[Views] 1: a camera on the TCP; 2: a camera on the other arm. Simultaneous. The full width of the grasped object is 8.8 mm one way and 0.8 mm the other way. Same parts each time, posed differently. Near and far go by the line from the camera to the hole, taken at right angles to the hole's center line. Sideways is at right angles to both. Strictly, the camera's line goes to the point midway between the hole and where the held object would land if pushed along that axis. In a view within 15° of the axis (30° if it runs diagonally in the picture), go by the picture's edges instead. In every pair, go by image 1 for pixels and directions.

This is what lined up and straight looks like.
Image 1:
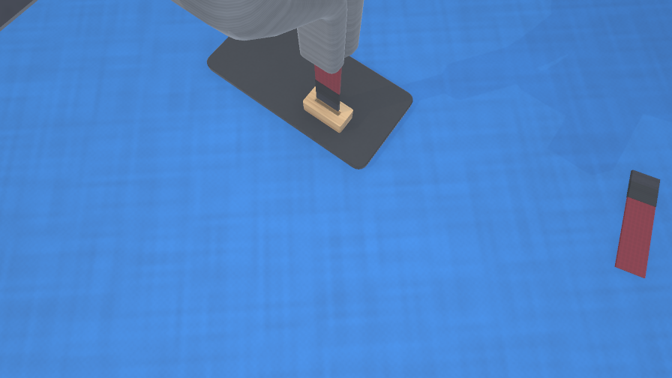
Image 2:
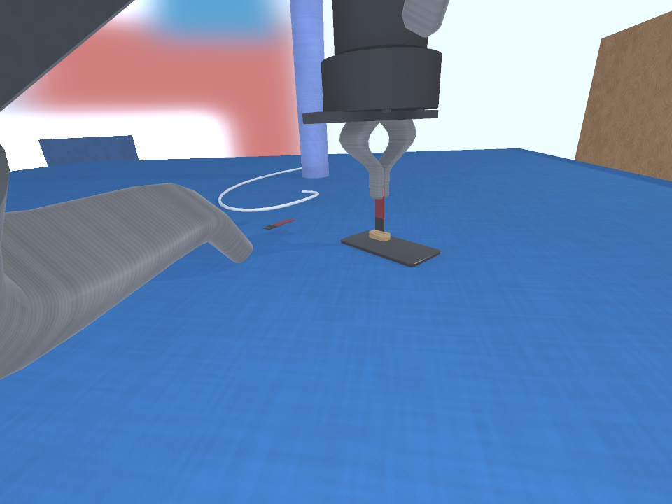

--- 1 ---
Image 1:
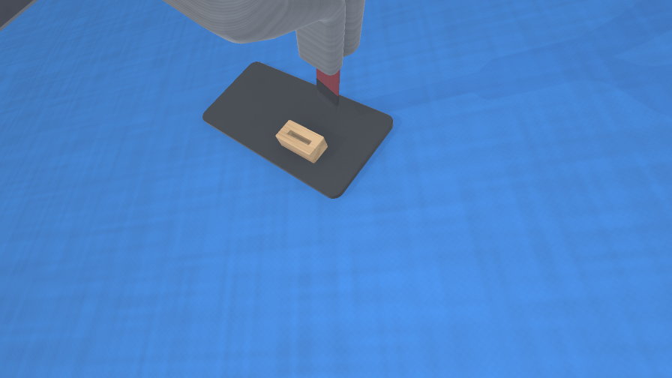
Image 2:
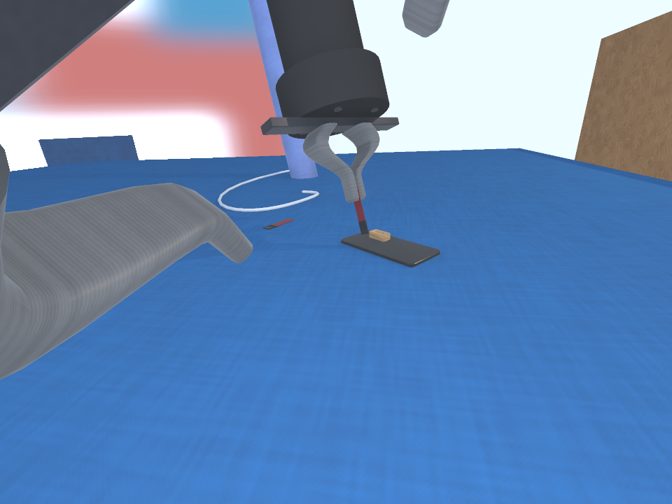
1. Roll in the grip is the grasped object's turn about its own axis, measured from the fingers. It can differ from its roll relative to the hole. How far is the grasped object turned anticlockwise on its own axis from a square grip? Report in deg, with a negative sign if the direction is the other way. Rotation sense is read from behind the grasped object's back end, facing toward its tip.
-8
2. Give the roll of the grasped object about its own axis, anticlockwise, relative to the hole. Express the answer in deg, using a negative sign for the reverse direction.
-8
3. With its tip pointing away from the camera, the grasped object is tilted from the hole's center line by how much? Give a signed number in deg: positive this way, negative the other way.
17
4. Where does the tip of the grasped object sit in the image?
(327, 103)

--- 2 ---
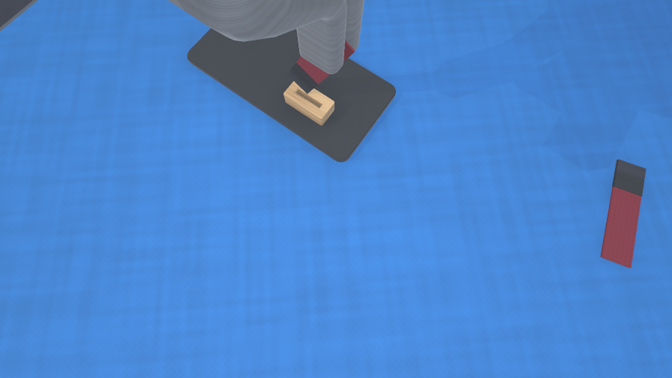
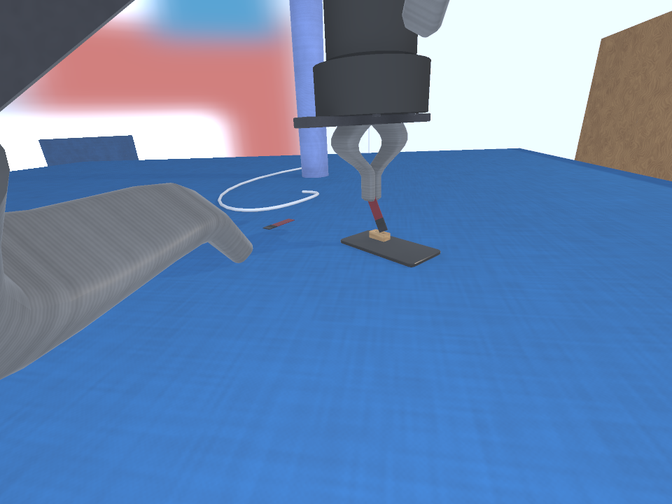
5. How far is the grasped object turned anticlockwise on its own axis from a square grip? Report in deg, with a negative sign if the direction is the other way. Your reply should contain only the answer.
-1
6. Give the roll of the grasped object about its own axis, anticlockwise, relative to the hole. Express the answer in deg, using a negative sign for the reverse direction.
-1
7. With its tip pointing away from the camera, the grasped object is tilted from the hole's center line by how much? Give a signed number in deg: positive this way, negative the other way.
17
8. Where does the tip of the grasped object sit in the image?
(298, 83)

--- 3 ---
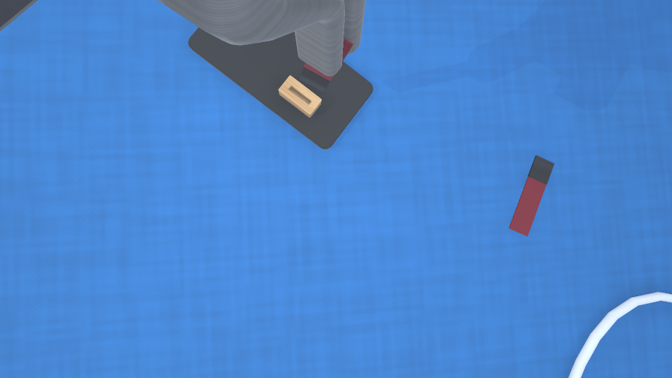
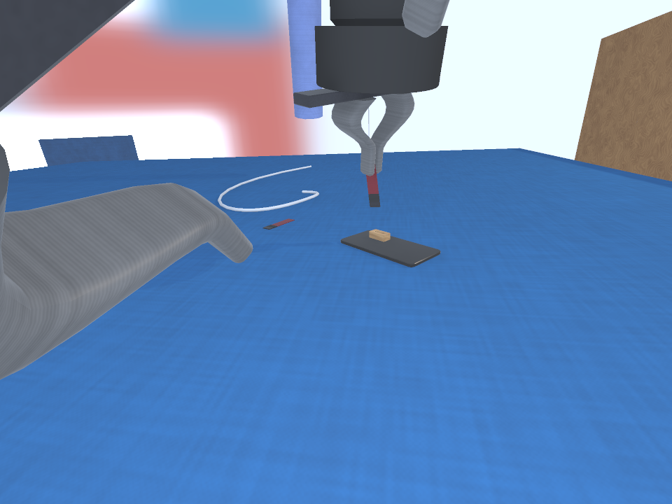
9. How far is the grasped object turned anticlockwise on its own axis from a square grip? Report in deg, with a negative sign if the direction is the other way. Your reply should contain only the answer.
14
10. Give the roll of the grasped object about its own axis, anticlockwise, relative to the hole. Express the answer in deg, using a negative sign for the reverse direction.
12
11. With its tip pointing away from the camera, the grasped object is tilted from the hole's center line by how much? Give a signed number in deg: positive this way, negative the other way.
1
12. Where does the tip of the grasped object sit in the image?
(312, 84)
